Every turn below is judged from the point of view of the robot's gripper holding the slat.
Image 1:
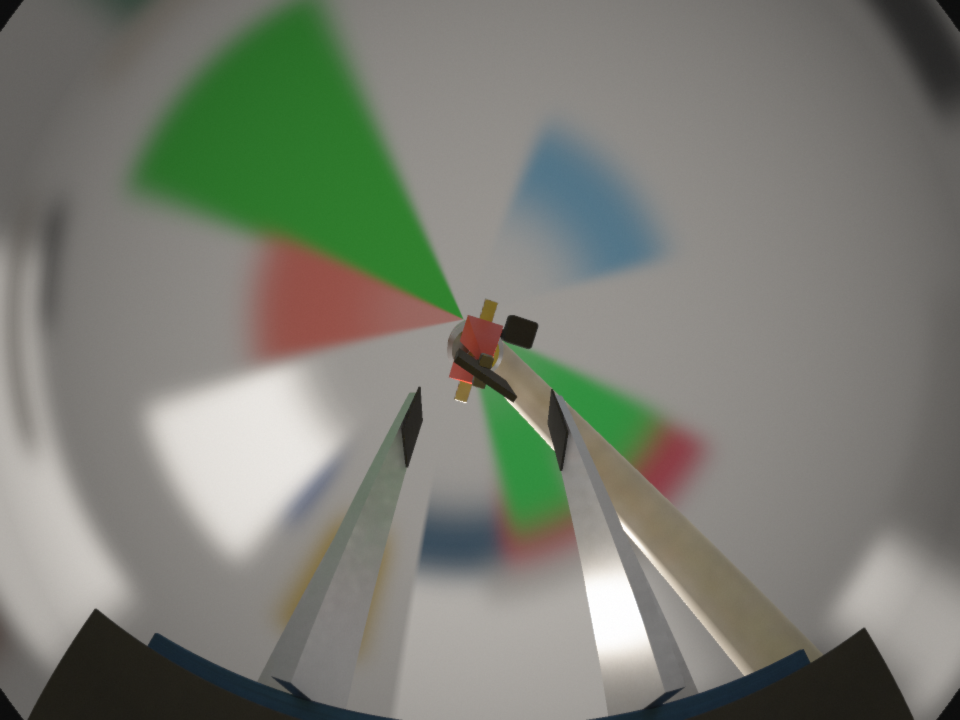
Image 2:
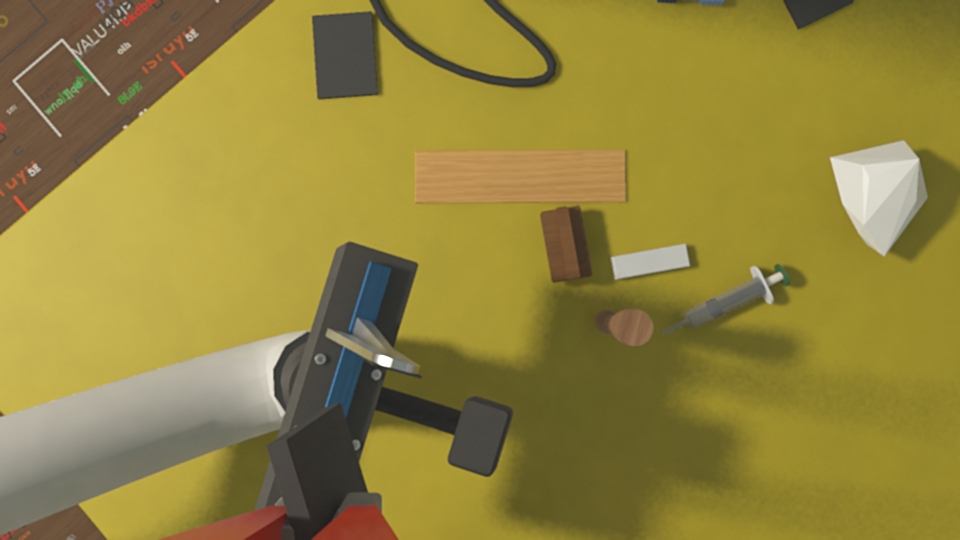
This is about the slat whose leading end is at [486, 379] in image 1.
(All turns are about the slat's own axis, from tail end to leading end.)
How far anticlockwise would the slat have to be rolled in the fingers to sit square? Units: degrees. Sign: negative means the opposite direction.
-18
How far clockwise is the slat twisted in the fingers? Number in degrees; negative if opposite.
-18
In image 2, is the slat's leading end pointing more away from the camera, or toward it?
away
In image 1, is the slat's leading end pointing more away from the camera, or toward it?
toward
